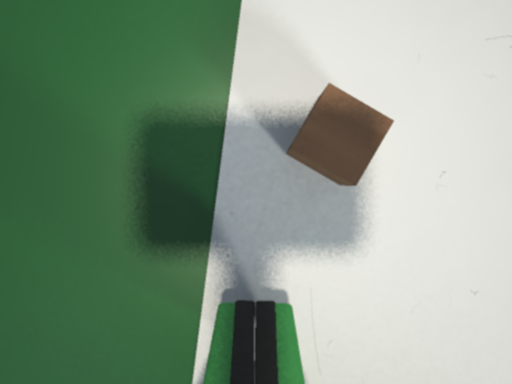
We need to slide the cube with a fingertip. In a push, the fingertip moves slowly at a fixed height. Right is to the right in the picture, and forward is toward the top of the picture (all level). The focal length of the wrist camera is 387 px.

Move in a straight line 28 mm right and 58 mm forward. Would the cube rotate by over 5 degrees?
Yes

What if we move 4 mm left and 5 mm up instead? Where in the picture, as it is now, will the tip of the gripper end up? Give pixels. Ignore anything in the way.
(242, 333)

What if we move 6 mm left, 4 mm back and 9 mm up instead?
(233, 351)

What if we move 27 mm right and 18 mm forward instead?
(343, 268)
